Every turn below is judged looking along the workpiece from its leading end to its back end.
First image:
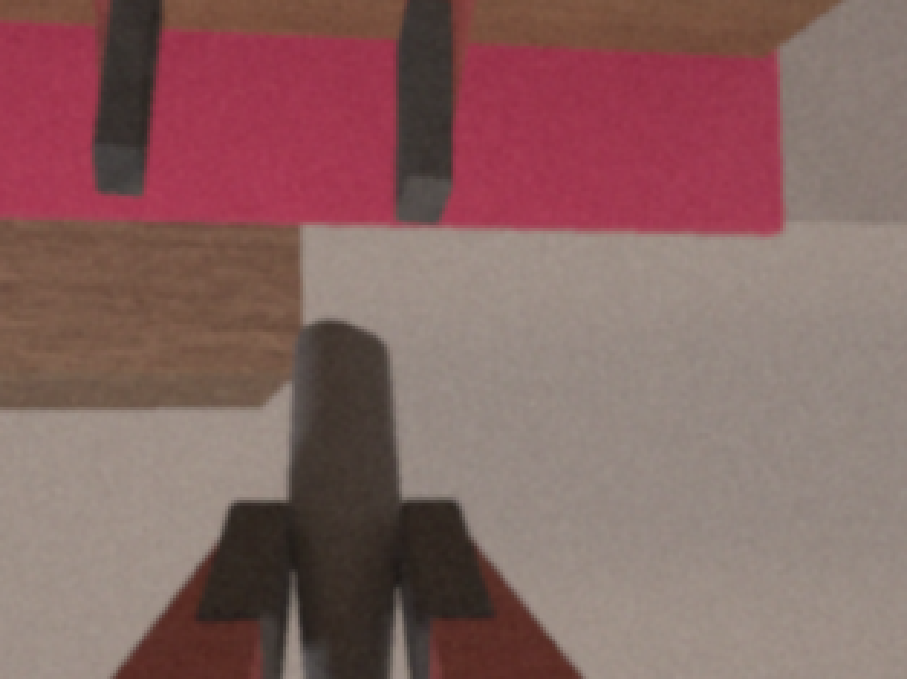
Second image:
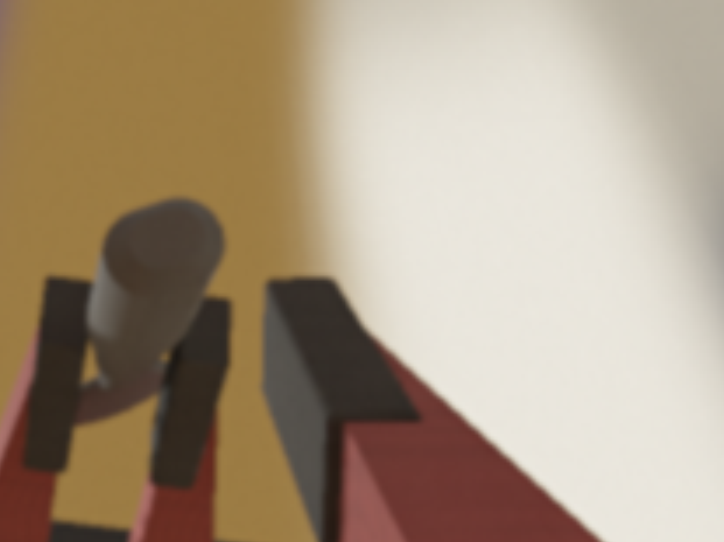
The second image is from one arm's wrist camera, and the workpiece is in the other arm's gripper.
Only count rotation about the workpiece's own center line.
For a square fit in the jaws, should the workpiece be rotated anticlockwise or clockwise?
clockwise
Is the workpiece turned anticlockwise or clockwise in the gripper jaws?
anticlockwise
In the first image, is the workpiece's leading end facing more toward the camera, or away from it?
away
